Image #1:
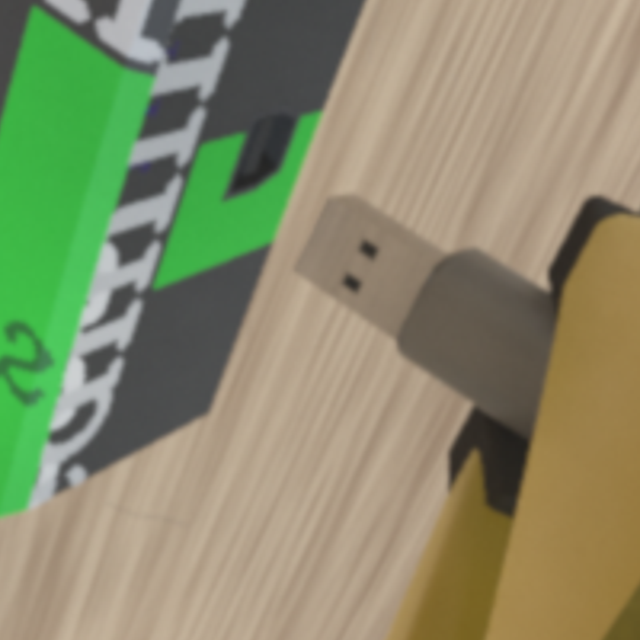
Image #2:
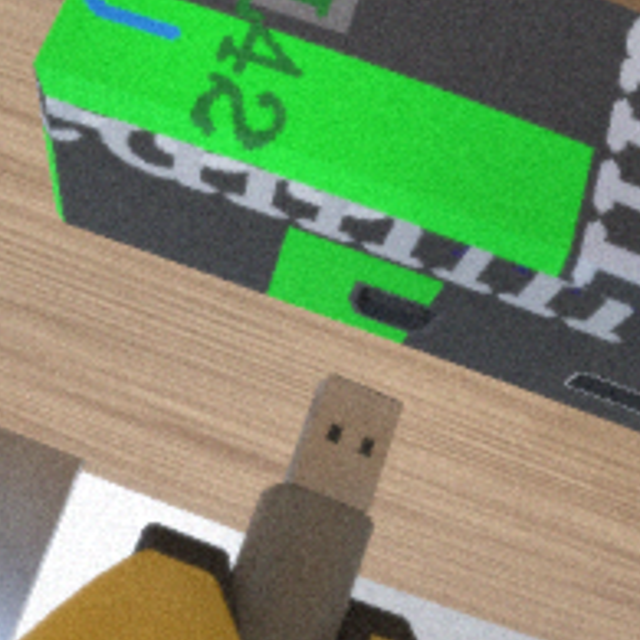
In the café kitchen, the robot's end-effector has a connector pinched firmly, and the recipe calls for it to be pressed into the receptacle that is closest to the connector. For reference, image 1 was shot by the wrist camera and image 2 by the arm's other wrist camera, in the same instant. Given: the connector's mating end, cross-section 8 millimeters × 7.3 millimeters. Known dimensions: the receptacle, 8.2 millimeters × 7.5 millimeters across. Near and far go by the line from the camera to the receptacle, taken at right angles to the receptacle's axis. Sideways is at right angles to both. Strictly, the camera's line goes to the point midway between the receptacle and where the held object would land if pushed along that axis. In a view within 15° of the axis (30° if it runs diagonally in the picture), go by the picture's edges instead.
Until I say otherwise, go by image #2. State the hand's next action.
Turn the connector 9° anticlockwise, as seen from its back end. Move the connector 0.09 cm to the right and 0.38 cm away from the viewer. Then push it straight in.

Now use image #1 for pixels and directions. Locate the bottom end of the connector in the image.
(330, 229)

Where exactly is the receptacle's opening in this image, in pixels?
(264, 150)

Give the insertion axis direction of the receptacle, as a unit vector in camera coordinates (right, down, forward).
[-0.81, -0.46, 0.37]

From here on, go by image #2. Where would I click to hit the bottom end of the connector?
(356, 394)

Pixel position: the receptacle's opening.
(392, 310)

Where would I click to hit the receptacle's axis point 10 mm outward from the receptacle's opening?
(365, 395)

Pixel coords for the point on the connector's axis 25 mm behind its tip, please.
(274, 628)

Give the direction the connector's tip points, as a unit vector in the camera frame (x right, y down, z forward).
[0.35, -0.89, 0.30]

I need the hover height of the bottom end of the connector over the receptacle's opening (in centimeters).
1.14 cm

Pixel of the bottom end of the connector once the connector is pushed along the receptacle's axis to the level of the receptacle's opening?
(389, 295)

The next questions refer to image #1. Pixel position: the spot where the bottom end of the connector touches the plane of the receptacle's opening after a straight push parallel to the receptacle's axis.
(238, 167)
